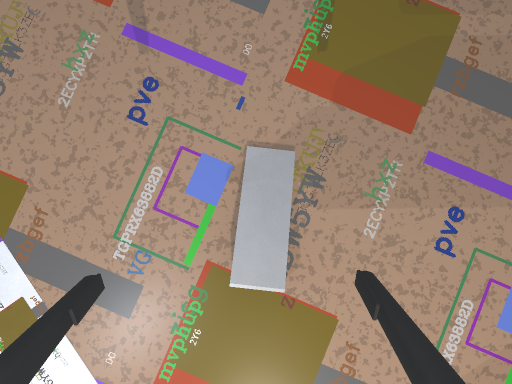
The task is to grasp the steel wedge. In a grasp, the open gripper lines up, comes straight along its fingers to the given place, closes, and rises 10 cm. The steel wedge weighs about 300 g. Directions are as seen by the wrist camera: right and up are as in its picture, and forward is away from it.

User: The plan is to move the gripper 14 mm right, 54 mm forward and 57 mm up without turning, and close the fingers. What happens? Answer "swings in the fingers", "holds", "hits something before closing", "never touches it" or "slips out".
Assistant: never touches it
